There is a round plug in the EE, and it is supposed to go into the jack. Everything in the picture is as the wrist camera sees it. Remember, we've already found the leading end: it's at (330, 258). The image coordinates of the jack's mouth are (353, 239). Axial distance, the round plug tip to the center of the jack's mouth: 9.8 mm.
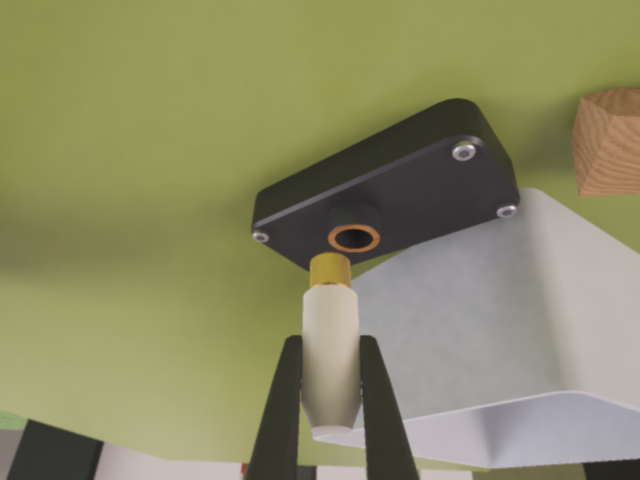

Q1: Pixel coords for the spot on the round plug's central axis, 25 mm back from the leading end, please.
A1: (330, 331)

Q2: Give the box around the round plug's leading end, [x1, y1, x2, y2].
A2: [316, 251, 343, 265]

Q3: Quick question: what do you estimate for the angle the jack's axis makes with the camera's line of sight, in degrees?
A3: 58°

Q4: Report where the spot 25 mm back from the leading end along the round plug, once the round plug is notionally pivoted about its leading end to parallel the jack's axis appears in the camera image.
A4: (327, 333)

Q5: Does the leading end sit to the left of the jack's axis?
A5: Yes

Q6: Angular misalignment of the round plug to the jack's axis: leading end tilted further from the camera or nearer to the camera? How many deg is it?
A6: Further, 3°

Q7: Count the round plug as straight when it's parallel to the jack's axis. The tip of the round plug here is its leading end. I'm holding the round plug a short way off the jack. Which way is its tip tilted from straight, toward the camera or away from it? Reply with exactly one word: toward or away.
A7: away

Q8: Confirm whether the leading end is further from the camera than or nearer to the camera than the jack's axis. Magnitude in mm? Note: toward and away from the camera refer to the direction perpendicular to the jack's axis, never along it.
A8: Nearer, 3 mm

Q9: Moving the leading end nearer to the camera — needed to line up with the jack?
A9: No
